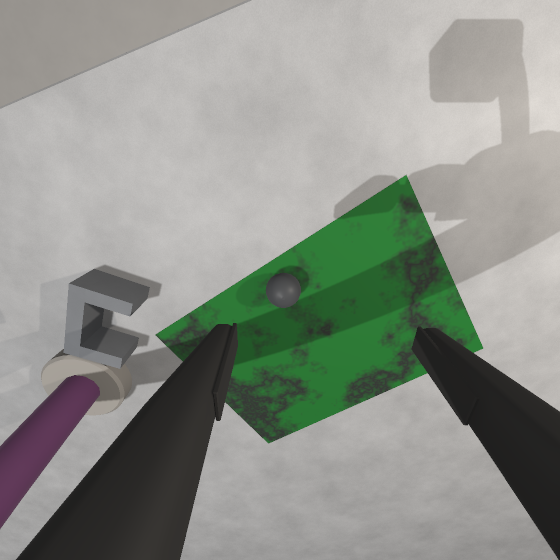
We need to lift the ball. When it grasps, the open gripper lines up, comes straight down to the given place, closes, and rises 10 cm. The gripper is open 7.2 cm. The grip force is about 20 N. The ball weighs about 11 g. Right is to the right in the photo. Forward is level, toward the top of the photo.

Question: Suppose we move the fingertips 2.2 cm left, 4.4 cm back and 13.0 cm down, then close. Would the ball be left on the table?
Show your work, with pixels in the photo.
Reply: Open fingertips: [237, 289] and [315, 291]
Their height above the table: 1.9 cm
Way in: clear.
The fingers overlap it by 1.4 cm from their tips.
Width at the pads: 3.1 cm
Once gripped, the pads press on it about 10° from head-on.
Weight: about 11 g
Center of mass: [283, 290], 0.1 cm horizontally from the middle of where it's gripped
The pads can hold that.
Answer: No
